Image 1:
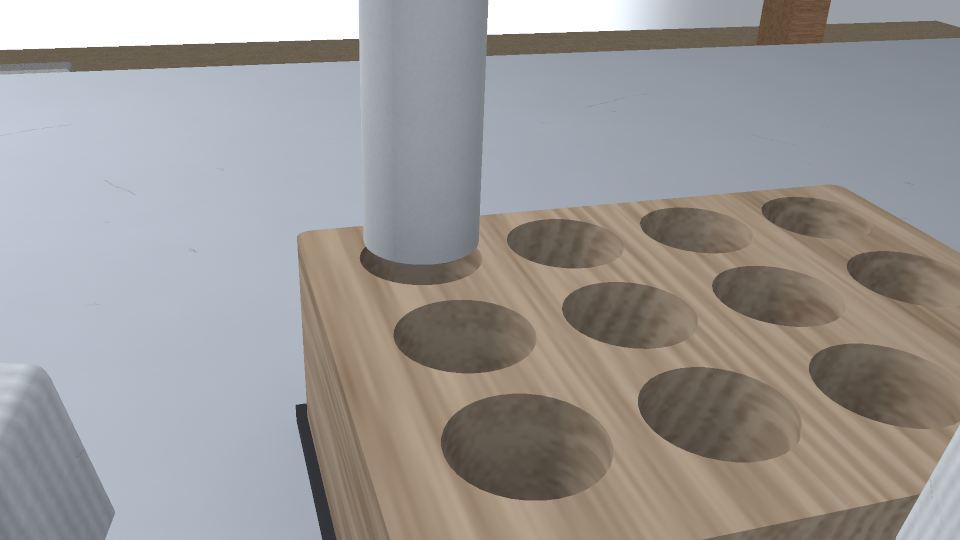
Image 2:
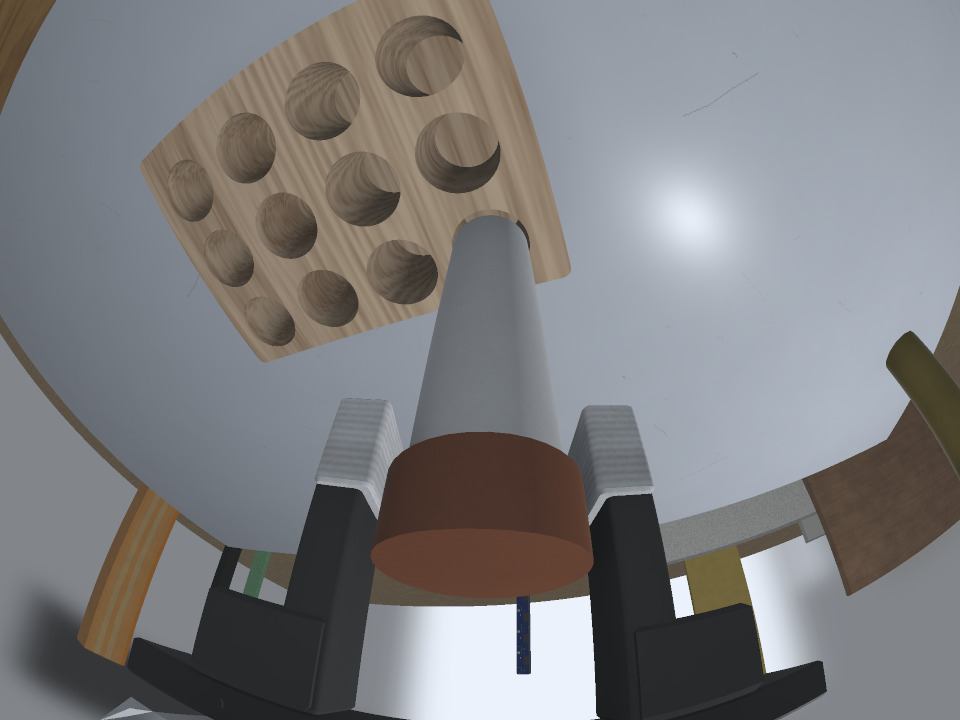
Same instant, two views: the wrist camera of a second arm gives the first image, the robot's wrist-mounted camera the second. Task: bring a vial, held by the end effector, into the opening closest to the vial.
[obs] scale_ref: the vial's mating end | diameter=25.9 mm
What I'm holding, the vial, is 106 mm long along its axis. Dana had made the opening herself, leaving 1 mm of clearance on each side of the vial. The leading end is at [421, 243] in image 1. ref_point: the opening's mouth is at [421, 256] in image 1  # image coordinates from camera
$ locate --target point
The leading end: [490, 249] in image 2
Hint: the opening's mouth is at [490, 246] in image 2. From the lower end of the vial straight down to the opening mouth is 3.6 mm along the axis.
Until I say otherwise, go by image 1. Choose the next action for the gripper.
It's lined up and straight, so guide it straight in.
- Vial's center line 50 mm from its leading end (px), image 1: [423, 18]
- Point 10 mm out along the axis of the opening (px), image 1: [421, 216]
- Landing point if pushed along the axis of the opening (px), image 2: [490, 245]
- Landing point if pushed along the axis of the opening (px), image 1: [421, 257]
